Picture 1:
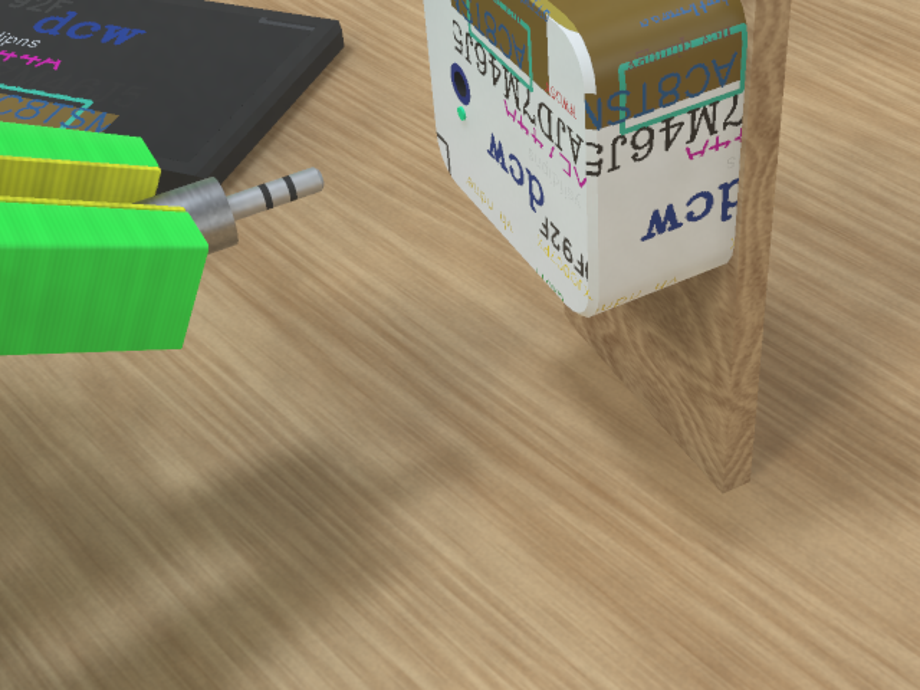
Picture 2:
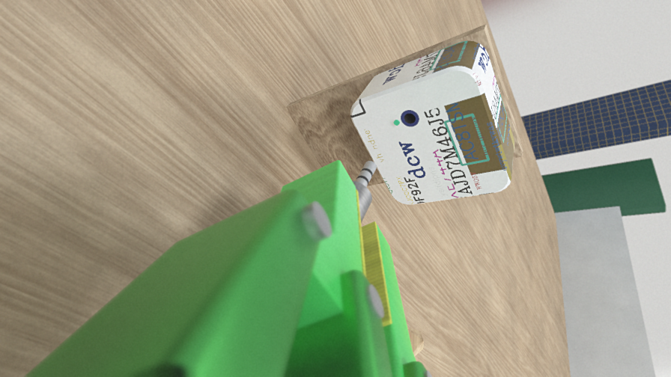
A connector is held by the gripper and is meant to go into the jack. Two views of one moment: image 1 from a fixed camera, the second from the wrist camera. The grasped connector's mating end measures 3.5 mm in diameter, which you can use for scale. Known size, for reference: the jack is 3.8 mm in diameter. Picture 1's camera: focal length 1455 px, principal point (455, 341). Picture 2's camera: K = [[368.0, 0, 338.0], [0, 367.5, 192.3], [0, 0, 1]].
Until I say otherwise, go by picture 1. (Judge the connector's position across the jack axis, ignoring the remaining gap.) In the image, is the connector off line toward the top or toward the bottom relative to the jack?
Toward the bottom
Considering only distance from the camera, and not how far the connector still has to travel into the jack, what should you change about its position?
Move it closer to the camera
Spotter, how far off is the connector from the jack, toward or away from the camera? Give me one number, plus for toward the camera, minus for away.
-3.1 mm
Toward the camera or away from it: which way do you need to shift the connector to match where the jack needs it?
Toward
